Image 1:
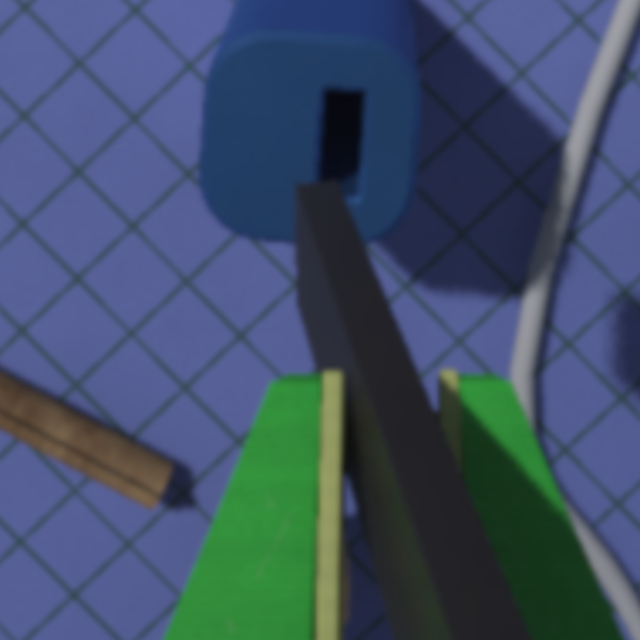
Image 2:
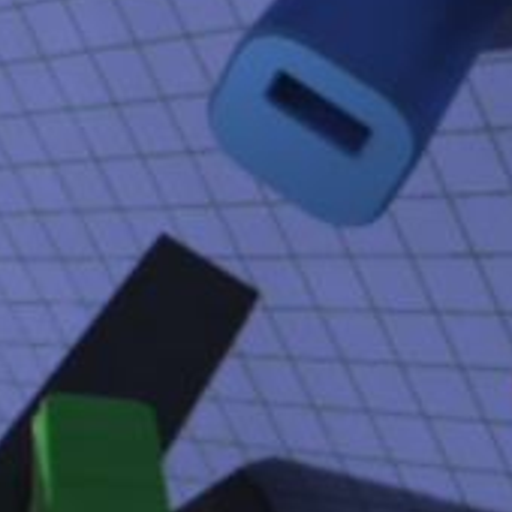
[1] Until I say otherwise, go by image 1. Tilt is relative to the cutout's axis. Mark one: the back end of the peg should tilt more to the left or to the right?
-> left

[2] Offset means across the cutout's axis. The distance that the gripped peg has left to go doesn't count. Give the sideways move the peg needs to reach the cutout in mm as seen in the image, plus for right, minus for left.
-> +1.8 mm

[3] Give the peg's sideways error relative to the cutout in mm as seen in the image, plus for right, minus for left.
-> -1.8 mm

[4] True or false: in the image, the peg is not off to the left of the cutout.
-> False

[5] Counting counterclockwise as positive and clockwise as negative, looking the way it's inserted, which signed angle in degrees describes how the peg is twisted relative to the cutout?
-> 4.8°
